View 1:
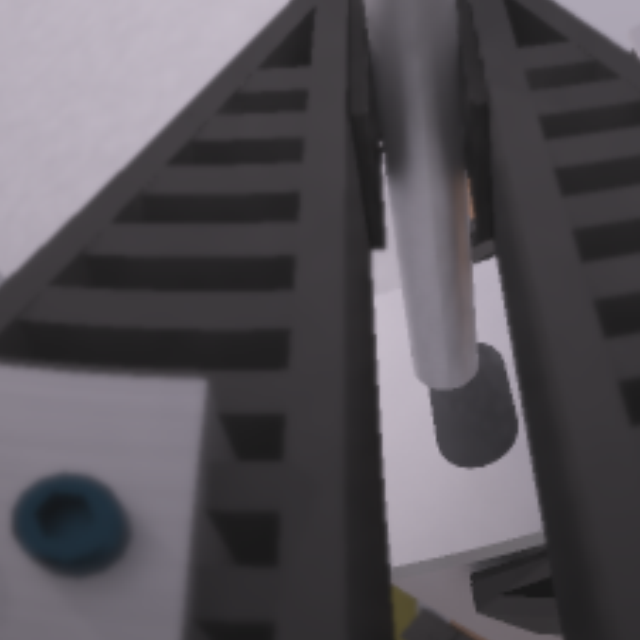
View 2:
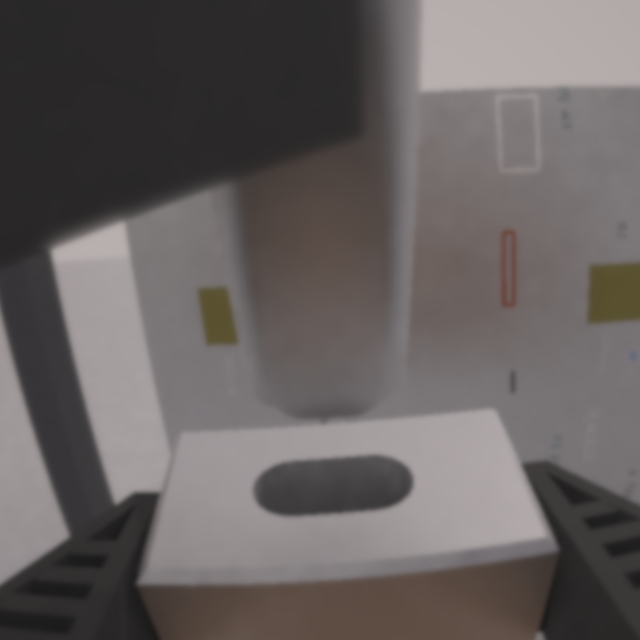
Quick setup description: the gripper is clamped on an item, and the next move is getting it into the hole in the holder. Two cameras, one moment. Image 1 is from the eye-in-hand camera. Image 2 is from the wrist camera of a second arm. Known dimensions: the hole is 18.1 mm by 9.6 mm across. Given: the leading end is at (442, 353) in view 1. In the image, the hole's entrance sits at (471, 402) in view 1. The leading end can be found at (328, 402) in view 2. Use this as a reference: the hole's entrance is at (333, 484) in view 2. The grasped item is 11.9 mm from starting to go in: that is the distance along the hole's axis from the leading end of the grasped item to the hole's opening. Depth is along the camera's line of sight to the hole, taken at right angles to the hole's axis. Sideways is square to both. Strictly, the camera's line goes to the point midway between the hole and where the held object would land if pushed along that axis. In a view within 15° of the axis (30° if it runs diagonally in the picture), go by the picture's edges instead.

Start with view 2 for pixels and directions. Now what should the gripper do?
Swing the item's rear end 18 degrees away from the camera, pivoting on its leading end. Move the item 0.001 m away from the camera. Then guide it straight in.
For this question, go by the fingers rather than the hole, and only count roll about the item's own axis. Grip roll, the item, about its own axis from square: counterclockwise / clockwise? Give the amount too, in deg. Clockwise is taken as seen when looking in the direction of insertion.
Counterclockwise, 2 degrees
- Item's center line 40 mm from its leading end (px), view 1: (415, 79)
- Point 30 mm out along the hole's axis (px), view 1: (363, 269)
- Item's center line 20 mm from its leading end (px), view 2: (316, 240)
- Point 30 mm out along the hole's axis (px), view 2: (311, 224)
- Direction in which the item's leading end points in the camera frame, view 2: [0.04, 0.76, 0.65]
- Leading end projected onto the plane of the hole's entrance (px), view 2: (335, 490)
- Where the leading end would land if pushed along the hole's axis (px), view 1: (480, 398)
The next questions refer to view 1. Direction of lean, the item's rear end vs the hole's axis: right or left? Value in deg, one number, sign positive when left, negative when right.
-17
